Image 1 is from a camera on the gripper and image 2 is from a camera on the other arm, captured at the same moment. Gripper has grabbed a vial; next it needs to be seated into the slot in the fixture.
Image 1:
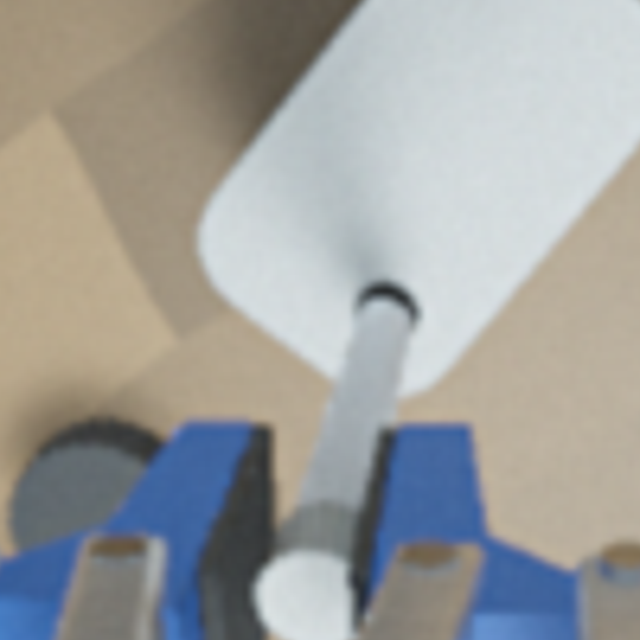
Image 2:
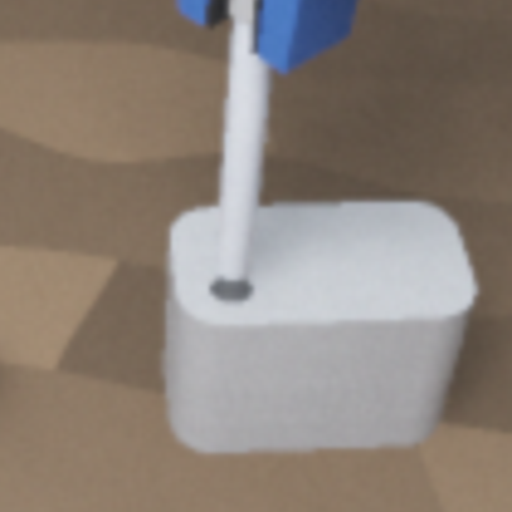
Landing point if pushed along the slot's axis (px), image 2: (231, 289)
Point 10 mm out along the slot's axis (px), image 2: (234, 256)
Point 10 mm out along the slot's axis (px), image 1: (381, 336)
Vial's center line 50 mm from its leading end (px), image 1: (344, 479)
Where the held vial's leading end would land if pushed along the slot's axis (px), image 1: (386, 313)
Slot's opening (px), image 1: (386, 313)
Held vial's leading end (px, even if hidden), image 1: (383, 326)
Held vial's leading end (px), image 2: (233, 269)
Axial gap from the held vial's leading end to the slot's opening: 6.1 mm
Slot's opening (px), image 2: (231, 289)
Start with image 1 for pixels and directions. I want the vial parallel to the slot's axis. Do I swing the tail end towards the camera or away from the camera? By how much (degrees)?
0 degrees
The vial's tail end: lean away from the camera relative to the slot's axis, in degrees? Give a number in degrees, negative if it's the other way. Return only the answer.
0
